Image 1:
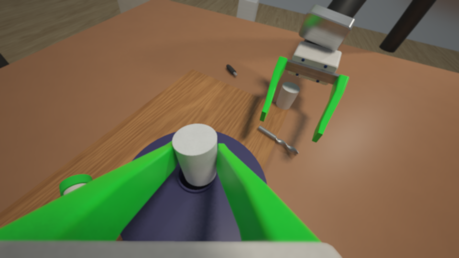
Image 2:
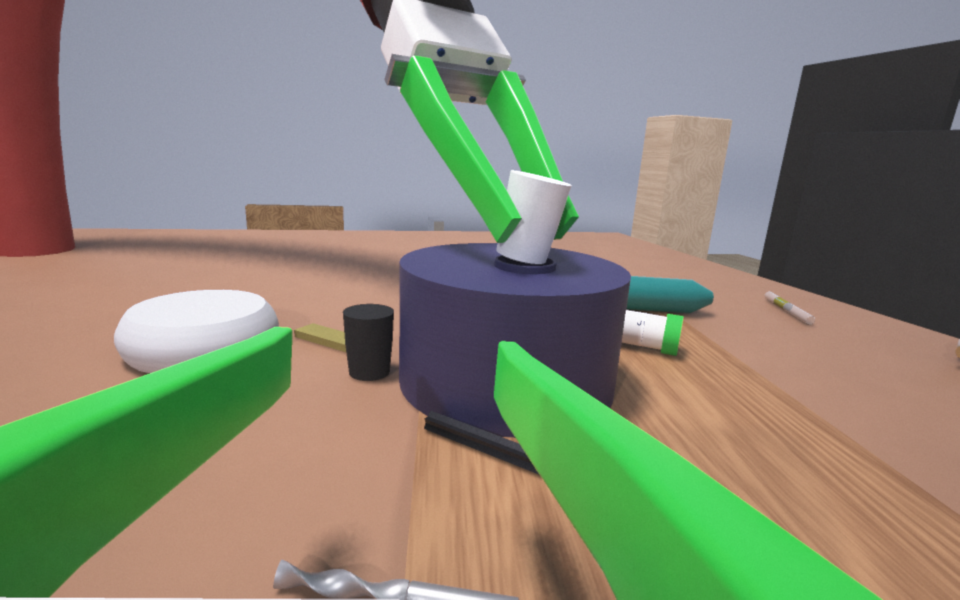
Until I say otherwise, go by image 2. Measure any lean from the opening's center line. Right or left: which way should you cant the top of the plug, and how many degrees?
Left, 10 degrees
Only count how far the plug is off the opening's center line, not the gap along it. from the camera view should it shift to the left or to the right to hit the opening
to the right
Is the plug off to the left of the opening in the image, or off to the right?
It's off to the left.
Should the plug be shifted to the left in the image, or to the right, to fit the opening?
It should be shifted to the right.
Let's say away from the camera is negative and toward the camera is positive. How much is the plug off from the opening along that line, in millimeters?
+2.1 mm
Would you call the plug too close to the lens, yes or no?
Yes
